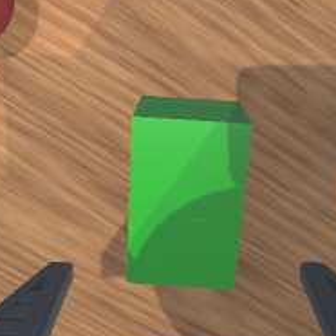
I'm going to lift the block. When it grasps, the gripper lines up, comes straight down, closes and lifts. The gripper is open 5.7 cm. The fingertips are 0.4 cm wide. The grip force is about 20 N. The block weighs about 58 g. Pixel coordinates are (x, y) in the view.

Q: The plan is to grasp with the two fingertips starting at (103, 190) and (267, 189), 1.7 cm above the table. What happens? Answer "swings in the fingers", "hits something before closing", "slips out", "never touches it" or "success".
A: success
